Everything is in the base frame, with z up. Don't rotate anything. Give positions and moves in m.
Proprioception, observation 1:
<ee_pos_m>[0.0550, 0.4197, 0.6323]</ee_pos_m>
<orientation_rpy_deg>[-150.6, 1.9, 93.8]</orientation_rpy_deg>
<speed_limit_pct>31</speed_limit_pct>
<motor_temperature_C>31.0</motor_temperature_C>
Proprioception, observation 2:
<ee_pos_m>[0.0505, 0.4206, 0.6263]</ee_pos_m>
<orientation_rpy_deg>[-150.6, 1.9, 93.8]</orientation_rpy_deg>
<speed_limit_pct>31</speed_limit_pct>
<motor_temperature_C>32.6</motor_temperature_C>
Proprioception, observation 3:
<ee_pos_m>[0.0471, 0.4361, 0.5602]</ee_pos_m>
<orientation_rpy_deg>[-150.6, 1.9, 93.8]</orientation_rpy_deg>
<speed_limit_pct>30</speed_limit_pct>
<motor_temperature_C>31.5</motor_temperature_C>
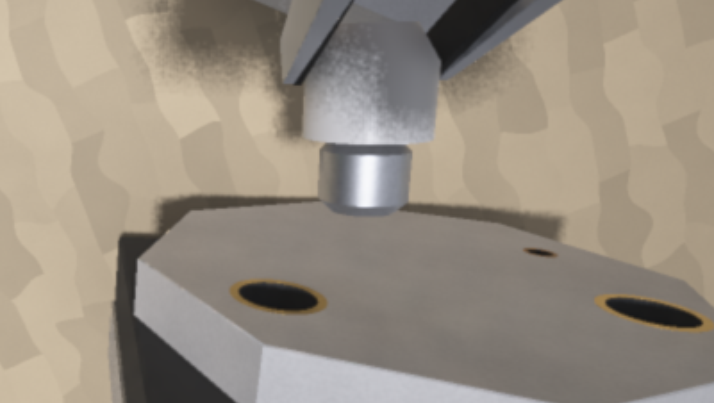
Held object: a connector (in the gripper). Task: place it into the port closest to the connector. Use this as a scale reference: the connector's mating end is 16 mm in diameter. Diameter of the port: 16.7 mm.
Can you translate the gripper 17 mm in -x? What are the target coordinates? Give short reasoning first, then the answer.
Now at [0.0471, 0.4361, 0.5602]
Move by [-0.0170, 0.0000, 0.0000]
x: 0.0471 - 0.0170 = 0.0301
y: 0.4361 + 0.0000 = 0.4361
z: 0.5602 + 0.0000 = 0.5602
Answer: [0.0301, 0.4361, 0.5602]
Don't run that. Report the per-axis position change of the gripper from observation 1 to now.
[-0.0079, 0.0164, -0.0721]
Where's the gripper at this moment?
[0.0471, 0.4361, 0.5602]
